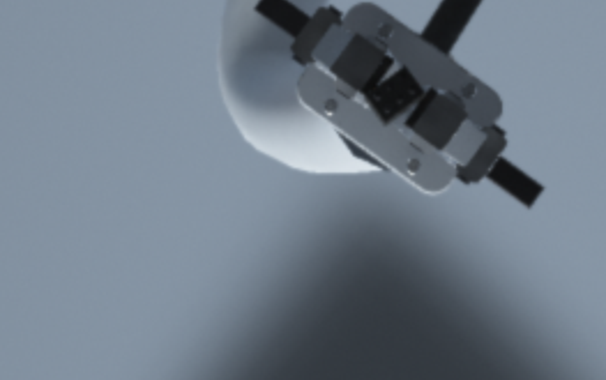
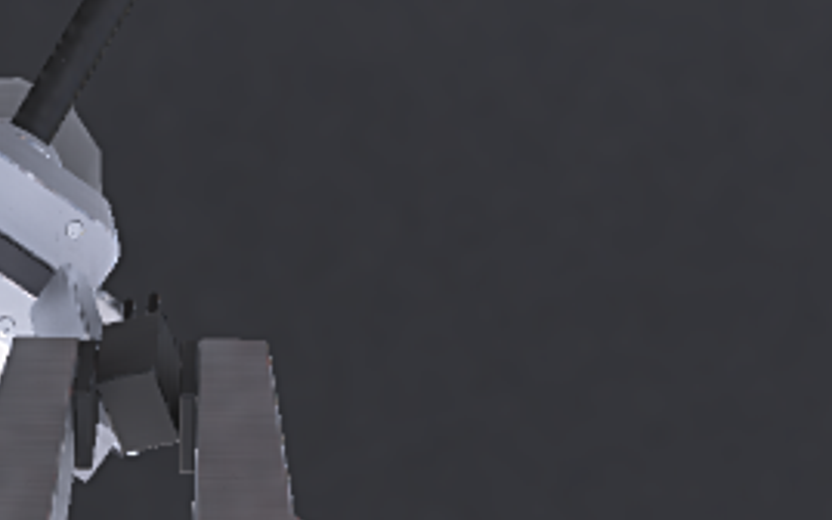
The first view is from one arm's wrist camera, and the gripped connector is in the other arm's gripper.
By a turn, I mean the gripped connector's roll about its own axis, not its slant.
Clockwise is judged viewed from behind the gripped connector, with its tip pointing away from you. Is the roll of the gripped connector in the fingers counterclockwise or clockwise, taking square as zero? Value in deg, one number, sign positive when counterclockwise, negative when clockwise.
17
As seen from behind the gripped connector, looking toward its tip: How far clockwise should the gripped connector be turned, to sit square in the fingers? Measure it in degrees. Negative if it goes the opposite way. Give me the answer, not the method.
17
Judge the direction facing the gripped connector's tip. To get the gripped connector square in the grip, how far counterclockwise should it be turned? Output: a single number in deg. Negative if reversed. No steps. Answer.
17
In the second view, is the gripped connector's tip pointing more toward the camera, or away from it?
away
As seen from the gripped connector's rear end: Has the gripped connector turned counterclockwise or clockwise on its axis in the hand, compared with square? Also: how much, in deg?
counterclockwise, 17°
